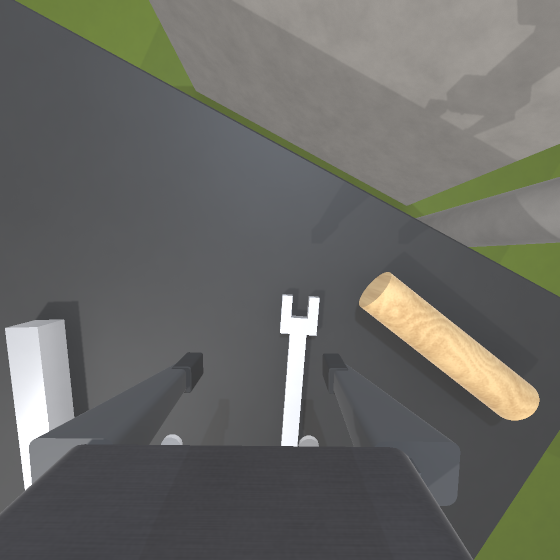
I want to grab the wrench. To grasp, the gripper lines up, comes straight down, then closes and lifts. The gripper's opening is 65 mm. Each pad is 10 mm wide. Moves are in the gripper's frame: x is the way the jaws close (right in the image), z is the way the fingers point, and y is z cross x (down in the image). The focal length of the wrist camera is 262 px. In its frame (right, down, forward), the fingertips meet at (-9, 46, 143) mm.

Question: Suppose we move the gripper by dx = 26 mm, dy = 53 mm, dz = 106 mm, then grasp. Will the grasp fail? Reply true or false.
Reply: false

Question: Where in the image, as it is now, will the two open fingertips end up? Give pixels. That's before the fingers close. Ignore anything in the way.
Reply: (264, 372) and (331, 372)
